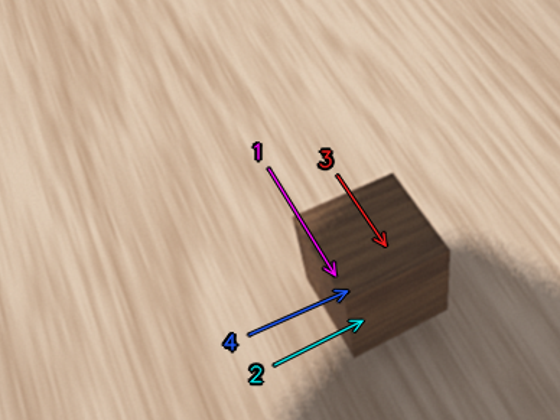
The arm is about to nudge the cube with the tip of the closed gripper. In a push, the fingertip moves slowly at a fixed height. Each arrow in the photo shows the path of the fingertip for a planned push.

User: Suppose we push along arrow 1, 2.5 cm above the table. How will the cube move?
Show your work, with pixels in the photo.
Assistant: The push goes from (268, 168) to (335, 275).
In the photo, it goes mostly down.
The center of mass is at (373, 265). Projected to the push's height, it's at (372, 259).
The push's line passes left of the center of mass.
Pushing down, left of the center of mass, turns it counterclockwise.
Answer: It slides, and turns counterclockwise by about 40° (seen from above).
